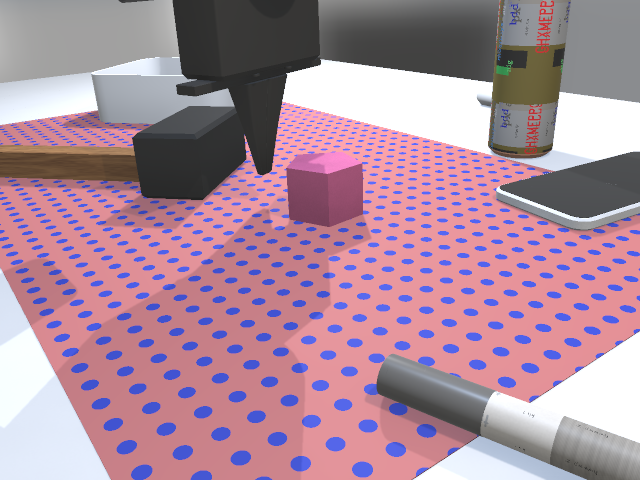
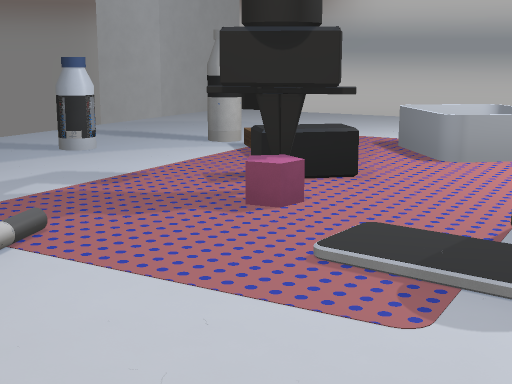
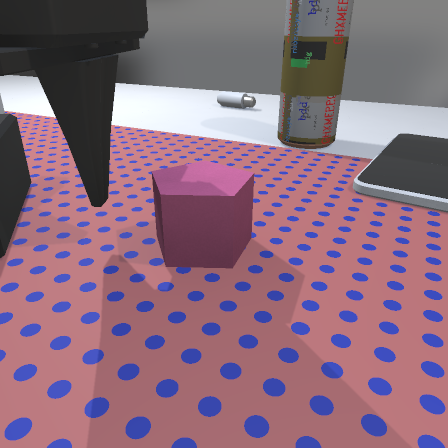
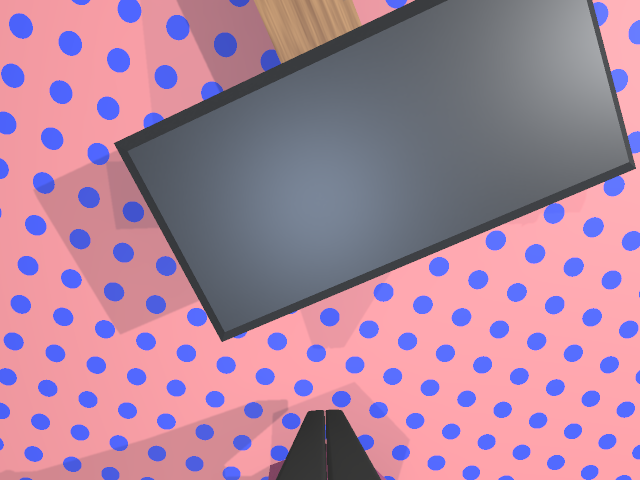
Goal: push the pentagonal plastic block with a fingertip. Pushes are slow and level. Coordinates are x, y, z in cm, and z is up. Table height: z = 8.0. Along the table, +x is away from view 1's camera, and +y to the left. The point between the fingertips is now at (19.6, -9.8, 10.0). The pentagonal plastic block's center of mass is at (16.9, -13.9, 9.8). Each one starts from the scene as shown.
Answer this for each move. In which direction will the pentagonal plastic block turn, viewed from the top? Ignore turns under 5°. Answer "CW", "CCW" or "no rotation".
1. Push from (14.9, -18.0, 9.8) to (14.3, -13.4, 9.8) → CW
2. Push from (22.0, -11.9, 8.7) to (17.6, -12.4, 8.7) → CCW
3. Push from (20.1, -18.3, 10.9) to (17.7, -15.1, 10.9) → no rotation
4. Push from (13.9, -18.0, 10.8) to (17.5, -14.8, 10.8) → CCW
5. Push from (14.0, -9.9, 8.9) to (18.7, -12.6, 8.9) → CW
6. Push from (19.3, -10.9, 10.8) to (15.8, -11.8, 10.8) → CCW
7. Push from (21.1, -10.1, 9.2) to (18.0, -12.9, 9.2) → no rotation
